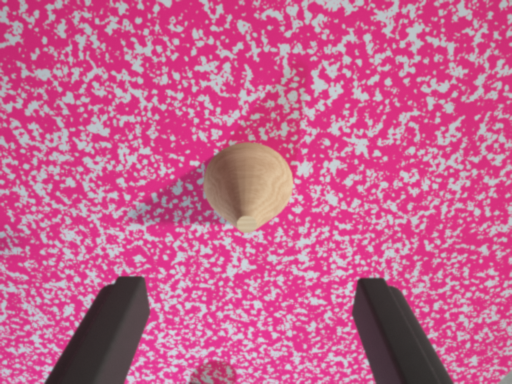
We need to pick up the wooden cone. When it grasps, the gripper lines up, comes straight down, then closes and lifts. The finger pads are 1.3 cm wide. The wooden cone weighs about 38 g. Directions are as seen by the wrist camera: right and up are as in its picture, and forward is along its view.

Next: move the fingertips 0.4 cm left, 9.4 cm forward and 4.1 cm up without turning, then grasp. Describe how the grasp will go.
It slips out as the fingers close.

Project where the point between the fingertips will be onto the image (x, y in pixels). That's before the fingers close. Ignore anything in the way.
(246, 177)

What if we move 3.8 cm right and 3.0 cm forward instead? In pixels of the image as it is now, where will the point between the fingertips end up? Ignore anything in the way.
(347, 272)

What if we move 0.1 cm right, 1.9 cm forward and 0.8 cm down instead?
(254, 301)

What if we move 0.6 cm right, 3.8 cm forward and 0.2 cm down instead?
(267, 272)

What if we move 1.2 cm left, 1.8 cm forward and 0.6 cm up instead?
(220, 263)

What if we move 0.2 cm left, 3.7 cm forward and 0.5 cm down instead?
(247, 280)

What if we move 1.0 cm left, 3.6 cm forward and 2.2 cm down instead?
(229, 321)

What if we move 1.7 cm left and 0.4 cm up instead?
(195, 282)
